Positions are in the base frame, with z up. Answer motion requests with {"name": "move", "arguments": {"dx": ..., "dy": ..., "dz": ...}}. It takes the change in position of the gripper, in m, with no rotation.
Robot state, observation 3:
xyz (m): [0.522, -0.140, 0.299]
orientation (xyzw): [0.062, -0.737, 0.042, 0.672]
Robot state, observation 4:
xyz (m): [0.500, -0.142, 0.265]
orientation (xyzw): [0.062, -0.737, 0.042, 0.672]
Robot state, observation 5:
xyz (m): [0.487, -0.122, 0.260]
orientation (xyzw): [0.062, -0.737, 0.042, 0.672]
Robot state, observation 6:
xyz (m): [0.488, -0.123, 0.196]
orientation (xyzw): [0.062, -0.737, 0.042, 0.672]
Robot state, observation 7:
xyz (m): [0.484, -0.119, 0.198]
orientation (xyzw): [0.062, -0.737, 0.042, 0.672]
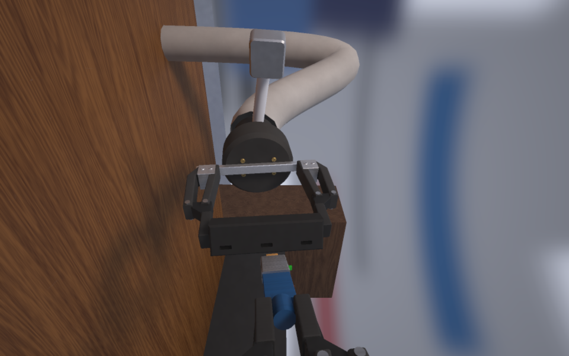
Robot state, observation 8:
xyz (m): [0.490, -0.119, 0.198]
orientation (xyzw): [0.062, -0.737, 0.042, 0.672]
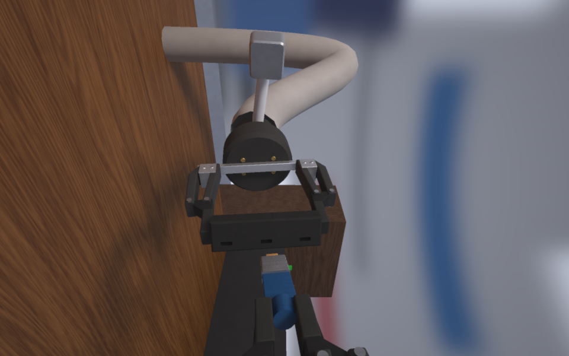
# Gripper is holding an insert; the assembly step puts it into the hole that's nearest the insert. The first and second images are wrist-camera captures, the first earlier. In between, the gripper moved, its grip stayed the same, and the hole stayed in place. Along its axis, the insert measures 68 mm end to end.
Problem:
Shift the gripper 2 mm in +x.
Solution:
{"name": "move", "arguments": {"dx": 0.002, "dy": 0.000, "dz": 0.000}}
